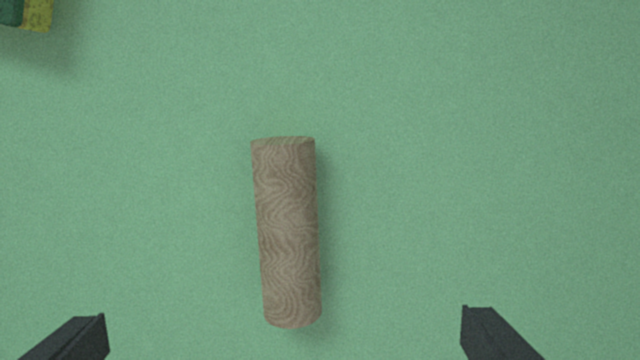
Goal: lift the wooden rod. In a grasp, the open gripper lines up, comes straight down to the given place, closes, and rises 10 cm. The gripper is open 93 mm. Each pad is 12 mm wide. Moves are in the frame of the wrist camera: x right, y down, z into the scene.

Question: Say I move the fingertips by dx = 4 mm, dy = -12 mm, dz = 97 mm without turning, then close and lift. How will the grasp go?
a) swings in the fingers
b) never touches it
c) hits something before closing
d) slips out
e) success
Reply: e
